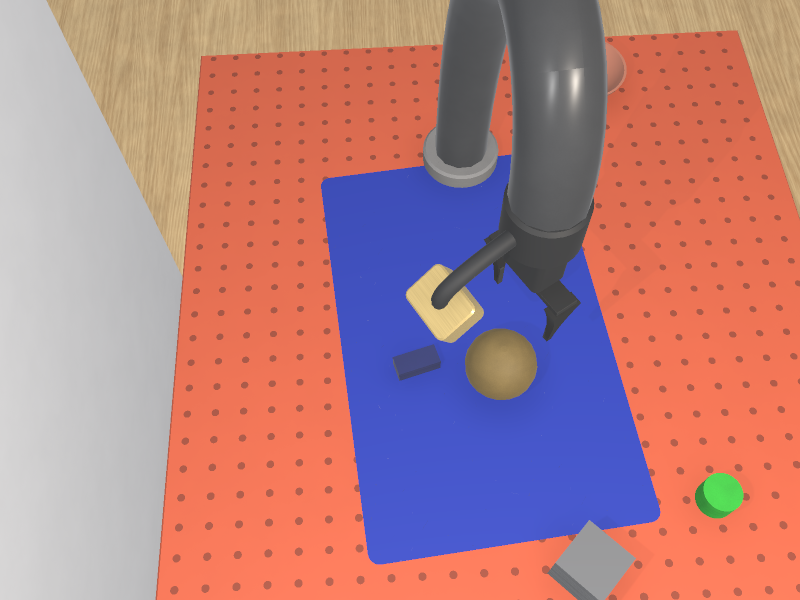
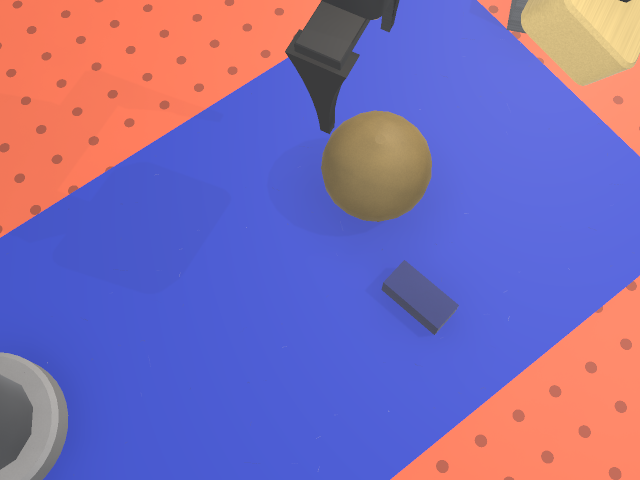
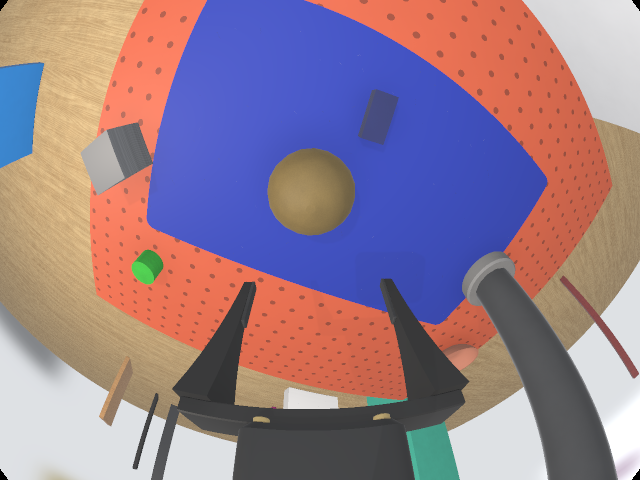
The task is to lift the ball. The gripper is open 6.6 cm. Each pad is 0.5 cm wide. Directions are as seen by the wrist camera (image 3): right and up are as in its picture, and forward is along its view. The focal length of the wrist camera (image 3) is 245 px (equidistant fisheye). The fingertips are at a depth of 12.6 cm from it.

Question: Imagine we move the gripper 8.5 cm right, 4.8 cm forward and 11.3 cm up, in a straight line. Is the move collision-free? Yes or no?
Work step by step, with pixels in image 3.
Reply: Path of the gripper's tip: (318, 284) to (423, 130)
Height above the table: 13.3 cm to 3.6 cm
Nothing is in the way.
Answer: Yes

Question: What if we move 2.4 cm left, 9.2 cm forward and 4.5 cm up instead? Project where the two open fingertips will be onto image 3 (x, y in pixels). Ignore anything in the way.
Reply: (256, 216) and (329, 214)

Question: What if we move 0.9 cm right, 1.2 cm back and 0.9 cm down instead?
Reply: (269, 308) and (403, 303)
